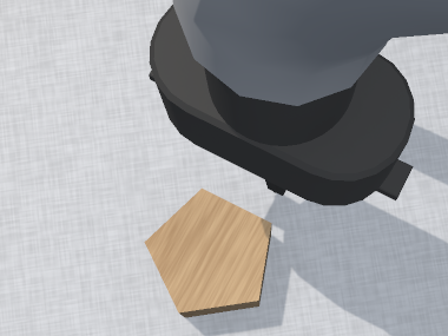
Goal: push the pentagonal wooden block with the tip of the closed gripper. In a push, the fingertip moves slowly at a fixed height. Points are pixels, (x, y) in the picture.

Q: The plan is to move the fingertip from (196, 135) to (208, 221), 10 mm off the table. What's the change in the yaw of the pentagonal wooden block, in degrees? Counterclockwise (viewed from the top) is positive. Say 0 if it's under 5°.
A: 0

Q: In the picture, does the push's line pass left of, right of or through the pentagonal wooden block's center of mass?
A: Through it

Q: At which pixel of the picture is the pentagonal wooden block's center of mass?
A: (213, 257)

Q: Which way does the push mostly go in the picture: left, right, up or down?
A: down
